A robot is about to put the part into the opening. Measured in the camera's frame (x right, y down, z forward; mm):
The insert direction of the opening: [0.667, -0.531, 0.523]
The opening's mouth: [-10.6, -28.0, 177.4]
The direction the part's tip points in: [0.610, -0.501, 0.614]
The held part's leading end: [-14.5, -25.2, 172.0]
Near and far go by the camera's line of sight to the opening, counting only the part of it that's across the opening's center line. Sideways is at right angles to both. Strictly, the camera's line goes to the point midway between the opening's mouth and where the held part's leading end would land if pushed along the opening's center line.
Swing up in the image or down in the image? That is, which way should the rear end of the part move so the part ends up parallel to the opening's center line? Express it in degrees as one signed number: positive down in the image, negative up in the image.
1

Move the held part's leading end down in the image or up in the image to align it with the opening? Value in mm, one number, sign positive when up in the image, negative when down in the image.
-0.6

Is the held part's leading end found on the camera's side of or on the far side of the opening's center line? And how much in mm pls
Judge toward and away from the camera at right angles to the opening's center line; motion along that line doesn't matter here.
Camera's side, 2.0 mm

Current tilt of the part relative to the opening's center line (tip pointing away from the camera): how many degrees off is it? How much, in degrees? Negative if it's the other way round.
6
